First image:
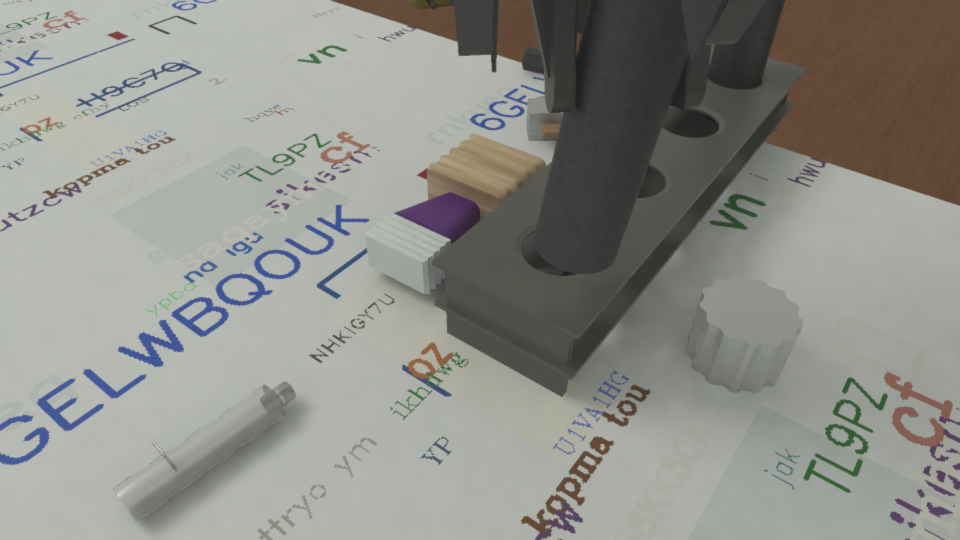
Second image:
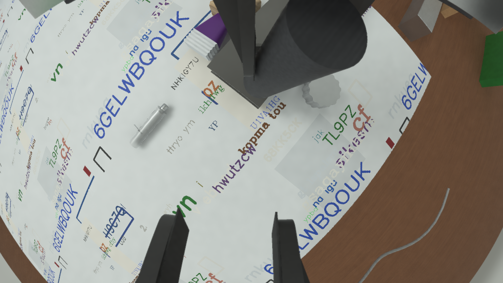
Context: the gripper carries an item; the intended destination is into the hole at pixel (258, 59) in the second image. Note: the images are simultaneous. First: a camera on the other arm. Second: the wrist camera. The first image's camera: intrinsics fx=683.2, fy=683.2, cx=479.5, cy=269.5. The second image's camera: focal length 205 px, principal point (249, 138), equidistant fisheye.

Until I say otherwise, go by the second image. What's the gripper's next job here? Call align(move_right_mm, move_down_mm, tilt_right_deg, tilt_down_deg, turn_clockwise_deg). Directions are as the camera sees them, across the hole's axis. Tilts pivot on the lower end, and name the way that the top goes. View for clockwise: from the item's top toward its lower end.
align(0.1, -22.2, -7, -2, 0)
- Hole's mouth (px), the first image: (559, 247)
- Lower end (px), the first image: (575, 244)
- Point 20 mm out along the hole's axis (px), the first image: (564, 198)
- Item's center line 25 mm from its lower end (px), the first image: (595, 174)
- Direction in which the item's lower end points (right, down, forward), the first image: [-0.12, 0.72, 0.68]
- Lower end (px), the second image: (260, 81)
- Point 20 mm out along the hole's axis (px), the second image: (260, 51)
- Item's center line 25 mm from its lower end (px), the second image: (268, 74)
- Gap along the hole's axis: 19.8 mm
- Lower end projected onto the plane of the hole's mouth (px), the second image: (258, 86)
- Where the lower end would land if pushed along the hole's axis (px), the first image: (568, 293)

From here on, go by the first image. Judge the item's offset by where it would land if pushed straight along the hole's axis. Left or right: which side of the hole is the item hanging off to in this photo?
right

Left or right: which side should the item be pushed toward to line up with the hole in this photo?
left

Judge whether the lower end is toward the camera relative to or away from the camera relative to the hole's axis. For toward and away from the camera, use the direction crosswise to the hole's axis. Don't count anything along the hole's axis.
Toward

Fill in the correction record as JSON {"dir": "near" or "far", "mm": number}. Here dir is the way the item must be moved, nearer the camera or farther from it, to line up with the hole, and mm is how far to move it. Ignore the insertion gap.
{"dir": "far", "mm": 21.7}
